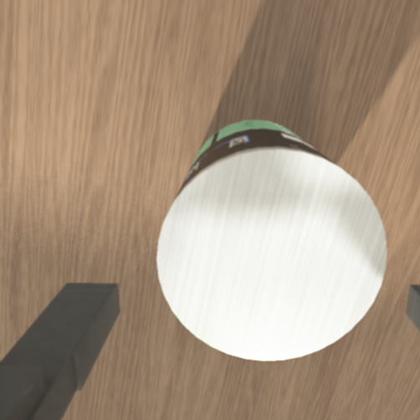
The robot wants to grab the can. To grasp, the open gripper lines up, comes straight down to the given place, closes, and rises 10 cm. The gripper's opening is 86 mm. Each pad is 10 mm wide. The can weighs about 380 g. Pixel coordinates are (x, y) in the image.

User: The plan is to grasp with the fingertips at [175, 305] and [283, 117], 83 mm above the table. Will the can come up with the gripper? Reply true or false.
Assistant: true
